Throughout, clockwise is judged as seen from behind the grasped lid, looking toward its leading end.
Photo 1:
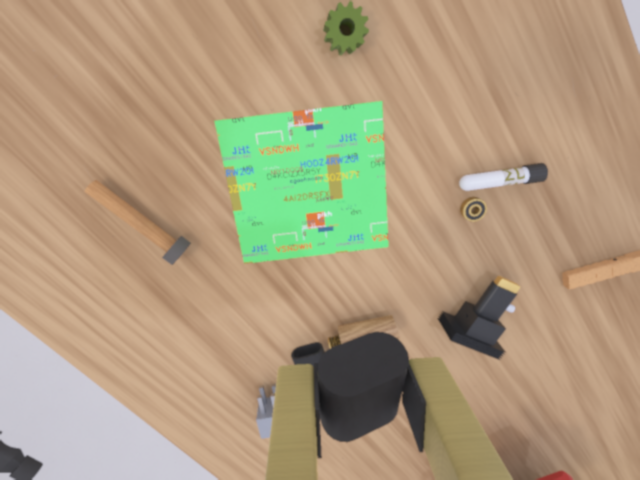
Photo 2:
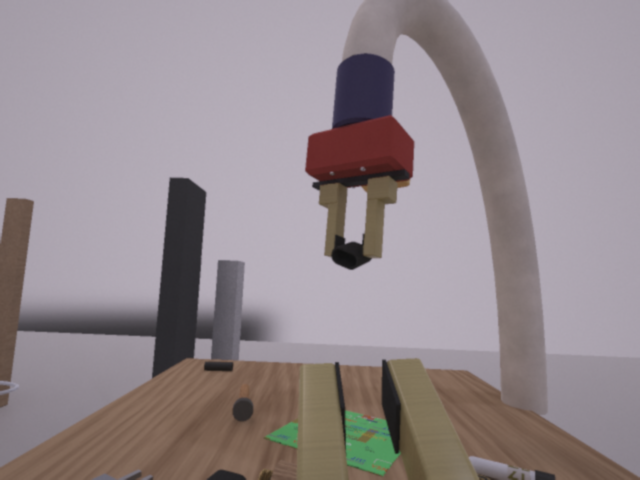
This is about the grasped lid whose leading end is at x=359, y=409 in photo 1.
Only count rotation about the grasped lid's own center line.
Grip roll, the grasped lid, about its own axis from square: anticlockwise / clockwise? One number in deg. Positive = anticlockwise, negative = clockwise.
21.0

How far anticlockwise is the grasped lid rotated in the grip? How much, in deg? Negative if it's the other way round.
21.0
